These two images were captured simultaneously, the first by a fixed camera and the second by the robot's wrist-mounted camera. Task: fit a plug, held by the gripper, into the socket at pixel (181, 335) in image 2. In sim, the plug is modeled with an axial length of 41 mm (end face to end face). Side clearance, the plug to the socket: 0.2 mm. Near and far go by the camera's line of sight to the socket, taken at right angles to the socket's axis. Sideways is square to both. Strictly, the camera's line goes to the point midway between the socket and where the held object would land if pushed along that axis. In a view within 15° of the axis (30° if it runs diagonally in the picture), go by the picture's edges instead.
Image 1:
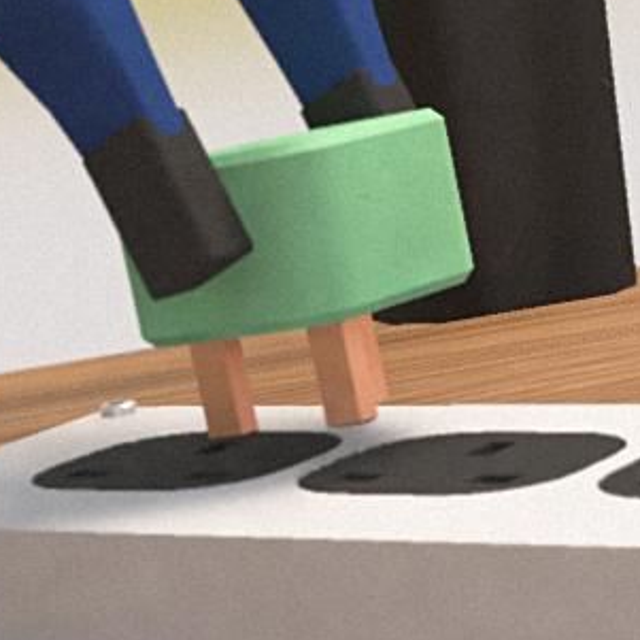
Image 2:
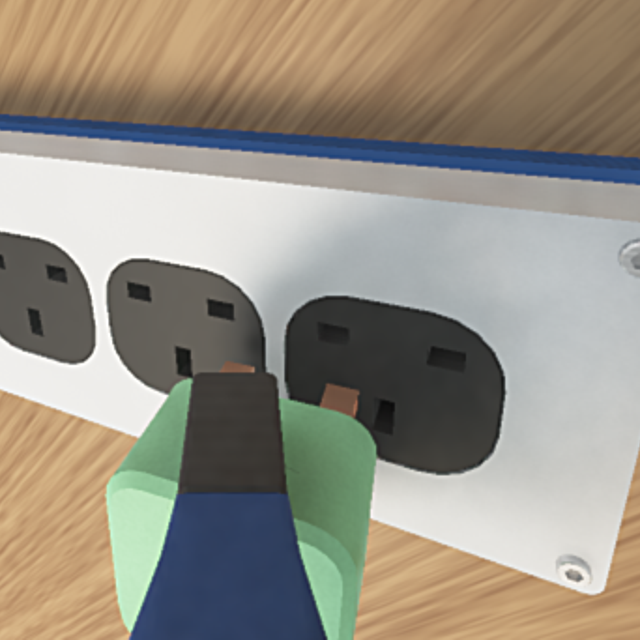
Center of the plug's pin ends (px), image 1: [332, 415]
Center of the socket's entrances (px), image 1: [461, 462]
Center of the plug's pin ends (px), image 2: [288, 417]
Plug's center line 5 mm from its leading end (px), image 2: [282, 433]
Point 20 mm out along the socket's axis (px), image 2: [131, 387]
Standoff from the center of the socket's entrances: 4.1 mm
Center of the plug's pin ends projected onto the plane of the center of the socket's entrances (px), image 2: [295, 405]
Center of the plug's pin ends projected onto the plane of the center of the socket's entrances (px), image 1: [335, 443]
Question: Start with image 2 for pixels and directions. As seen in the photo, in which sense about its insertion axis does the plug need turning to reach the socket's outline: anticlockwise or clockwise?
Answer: anticlockwise
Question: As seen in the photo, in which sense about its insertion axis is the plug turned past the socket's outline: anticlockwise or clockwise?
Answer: clockwise
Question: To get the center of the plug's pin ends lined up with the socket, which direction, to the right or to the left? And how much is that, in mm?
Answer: Left, 30.0 mm
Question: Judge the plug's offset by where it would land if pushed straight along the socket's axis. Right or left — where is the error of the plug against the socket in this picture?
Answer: Right
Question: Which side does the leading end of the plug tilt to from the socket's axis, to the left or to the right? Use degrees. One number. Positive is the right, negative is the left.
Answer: -5
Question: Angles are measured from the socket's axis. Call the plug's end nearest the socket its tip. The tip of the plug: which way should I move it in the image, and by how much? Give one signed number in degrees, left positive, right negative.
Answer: -5°
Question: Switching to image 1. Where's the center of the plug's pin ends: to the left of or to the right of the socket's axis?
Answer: Left
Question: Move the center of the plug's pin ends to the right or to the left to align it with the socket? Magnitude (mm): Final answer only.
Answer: Right, 17.4 mm
